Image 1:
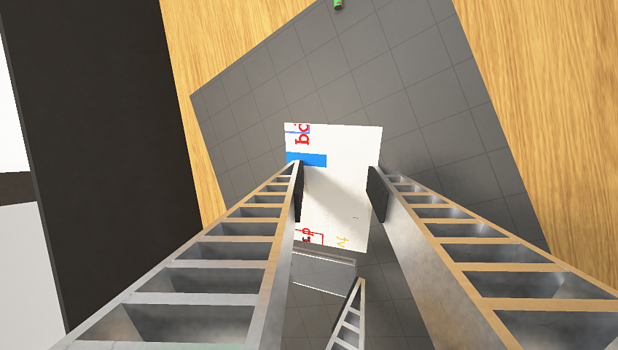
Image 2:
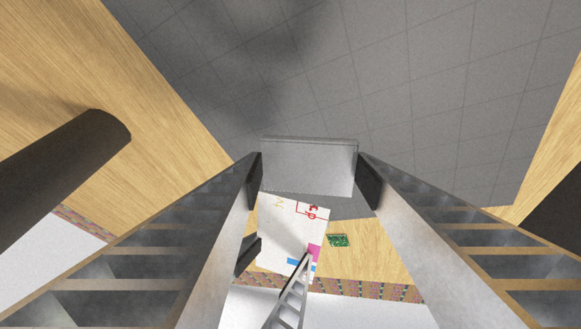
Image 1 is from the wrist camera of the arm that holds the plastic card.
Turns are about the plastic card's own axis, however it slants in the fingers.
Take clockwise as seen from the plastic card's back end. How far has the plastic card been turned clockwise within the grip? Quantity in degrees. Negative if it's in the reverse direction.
+14
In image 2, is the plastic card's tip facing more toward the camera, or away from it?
toward
